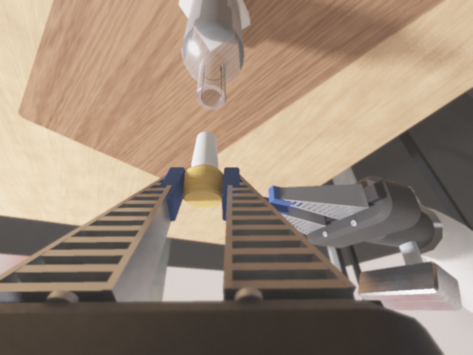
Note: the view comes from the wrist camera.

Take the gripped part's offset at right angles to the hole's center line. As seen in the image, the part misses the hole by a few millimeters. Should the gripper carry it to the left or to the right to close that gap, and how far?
To the right, 1.4 mm
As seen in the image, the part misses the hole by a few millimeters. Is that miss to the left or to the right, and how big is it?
To the left, 1.4 mm
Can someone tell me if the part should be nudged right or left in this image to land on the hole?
It should be nudged right.
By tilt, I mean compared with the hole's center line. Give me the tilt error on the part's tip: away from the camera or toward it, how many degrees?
Toward the camera, 2°
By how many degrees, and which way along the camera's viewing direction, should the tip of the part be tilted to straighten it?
2° away from the camera
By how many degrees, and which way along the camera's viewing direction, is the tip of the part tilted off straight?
2° toward the camera
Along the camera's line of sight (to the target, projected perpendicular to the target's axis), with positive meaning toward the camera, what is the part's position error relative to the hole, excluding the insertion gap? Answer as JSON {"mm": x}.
{"mm": 6.0}
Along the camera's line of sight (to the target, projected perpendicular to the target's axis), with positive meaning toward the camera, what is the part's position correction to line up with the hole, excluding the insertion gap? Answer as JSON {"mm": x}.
{"mm": -6.0}
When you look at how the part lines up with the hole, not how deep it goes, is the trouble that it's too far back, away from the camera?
No
